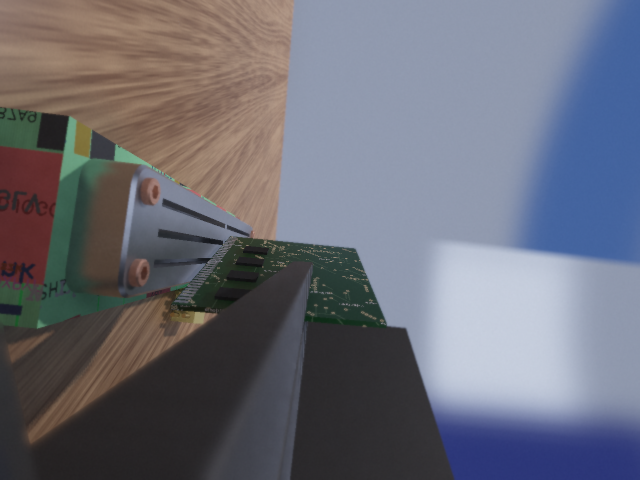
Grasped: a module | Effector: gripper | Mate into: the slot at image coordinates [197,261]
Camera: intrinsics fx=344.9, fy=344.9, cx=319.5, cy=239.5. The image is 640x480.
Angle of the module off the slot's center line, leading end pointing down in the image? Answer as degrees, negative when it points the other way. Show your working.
Leading end at (208,263)
50 mm back along its center line: (346,276)
If it were straight, that would be at (346,278)
The difference has a component of 2.3 px up in the image
At about 2.76 px/mm, that's 2.3 / 2.76 = 0.8 mm
Its rear end leans asin(0.8 / 50) = 1° that way, so its leading end points down in the image
So: +1
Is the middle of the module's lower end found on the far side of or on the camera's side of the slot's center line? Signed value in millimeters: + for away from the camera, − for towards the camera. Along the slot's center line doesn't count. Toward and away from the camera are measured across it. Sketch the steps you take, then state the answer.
Leading end at (208,263), slot at (197,261)
Gap along the axis ≈ 1.9 mm
Pushed straight in, it lands at (202,262)
Its miss has a component of 5.6 px away from the camera
Scale that way ≈ 0.82 px/mm
Offset = 5.6 / 0.82 = 6.8 mm
So: +6.8
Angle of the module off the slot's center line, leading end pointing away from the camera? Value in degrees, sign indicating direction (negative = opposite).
0
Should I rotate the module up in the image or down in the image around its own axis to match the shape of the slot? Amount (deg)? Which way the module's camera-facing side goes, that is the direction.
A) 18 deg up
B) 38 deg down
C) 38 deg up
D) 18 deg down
A
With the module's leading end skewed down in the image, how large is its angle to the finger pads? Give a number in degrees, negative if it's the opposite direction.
-4
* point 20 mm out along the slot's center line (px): (256,267)
